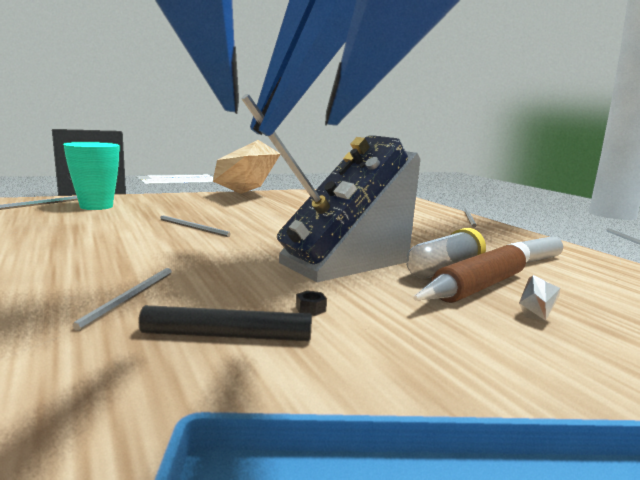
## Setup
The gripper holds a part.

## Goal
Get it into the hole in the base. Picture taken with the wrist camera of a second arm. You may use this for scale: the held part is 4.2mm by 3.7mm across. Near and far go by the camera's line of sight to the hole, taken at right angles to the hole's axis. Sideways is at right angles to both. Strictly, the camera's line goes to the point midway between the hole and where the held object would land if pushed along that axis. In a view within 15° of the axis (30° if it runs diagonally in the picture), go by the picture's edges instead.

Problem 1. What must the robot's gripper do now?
It's lined up and straight, so guide it straight in.
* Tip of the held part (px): [317, 199]
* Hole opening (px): [318, 201]
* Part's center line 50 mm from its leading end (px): [268, 129]
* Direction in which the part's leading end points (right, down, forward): [0.48, 0.63, 0.61]
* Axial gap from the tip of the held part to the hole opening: 1.1 mm
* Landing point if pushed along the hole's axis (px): [318, 201]
